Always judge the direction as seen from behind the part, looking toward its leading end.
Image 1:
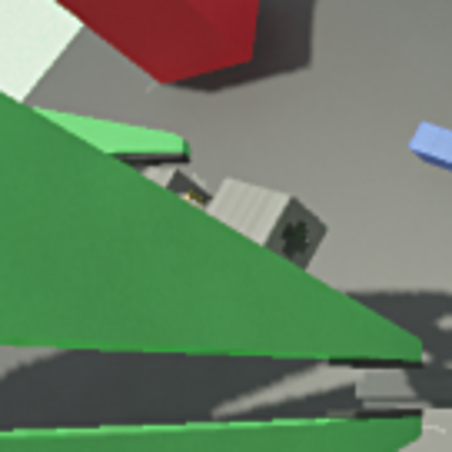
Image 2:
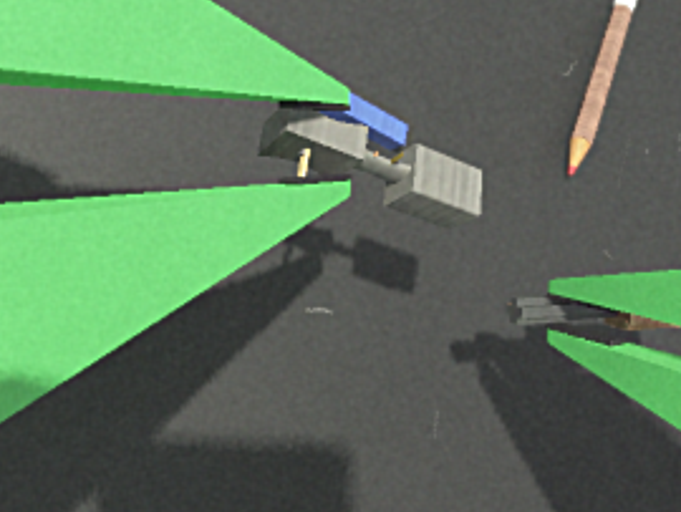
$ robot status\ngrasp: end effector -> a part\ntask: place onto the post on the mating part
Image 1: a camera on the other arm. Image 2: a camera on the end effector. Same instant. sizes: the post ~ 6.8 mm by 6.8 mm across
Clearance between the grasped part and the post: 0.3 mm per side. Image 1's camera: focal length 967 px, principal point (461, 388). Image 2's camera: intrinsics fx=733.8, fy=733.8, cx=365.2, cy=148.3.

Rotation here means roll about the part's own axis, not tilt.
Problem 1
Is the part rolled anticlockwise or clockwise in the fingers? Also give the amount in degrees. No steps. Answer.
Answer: 23 degrees anticlockwise
